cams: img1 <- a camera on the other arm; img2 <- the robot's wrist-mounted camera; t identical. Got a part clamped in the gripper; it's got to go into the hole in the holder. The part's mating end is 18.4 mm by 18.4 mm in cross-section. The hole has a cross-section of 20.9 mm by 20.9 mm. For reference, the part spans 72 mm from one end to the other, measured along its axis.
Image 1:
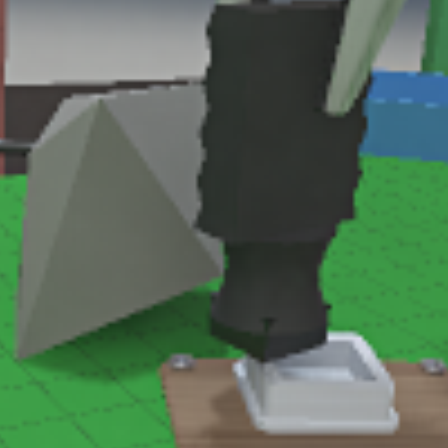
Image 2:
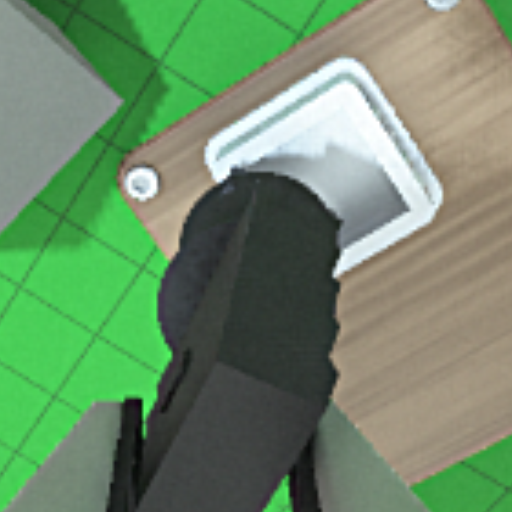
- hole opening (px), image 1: (317, 358)
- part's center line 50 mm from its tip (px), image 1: (286, 116)
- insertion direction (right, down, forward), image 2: [0.14, -0.30, 0.94]
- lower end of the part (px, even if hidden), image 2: (261, 233)
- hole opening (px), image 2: (323, 191)
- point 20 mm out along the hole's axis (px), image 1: (327, 274)
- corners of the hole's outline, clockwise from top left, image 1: (261, 338), (350, 340), (376, 379), (280, 378)
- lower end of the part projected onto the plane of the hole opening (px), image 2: (263, 225)
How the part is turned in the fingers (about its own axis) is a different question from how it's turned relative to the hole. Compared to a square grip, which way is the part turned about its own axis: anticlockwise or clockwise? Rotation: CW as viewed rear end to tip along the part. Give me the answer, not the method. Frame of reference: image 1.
clockwise
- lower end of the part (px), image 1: (266, 340)
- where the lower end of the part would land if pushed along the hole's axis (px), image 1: (264, 356)
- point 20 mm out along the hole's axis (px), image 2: (322, 238)
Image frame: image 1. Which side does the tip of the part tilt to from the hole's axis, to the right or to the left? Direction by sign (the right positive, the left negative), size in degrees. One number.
1
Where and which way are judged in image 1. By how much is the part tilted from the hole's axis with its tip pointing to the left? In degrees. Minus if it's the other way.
-1
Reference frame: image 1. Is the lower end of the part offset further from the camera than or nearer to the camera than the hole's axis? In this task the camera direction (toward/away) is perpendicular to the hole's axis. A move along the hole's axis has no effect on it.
nearer
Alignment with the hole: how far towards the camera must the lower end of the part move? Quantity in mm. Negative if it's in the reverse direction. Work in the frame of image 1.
-2.6
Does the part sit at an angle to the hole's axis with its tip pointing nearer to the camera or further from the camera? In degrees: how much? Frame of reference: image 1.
0 degrees
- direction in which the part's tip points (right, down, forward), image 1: [-0.04, 0.94, 0.34]
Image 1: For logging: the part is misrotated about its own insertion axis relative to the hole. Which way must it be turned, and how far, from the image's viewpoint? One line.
clockwise 31 degrees
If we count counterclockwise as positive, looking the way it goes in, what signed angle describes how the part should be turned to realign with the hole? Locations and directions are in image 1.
-31°
